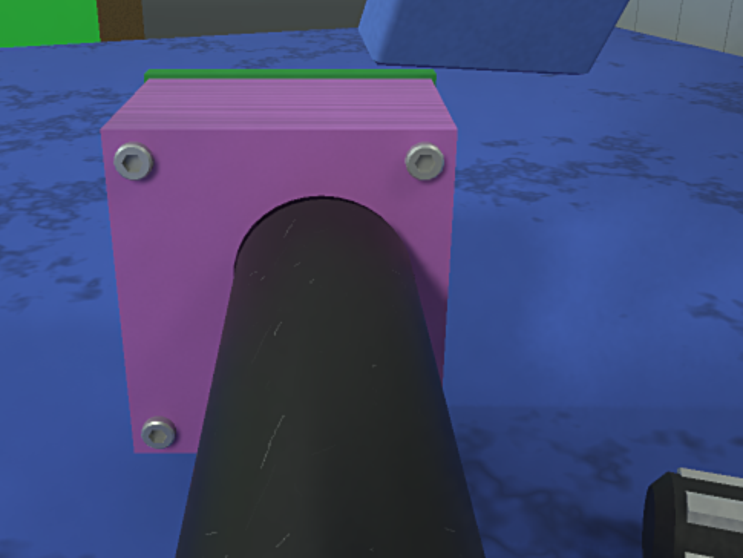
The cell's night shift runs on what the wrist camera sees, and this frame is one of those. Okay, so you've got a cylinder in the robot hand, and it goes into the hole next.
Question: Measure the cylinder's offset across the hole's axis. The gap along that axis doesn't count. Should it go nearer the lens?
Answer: No

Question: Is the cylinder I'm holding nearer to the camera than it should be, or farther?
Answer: It's nearer than it should be.
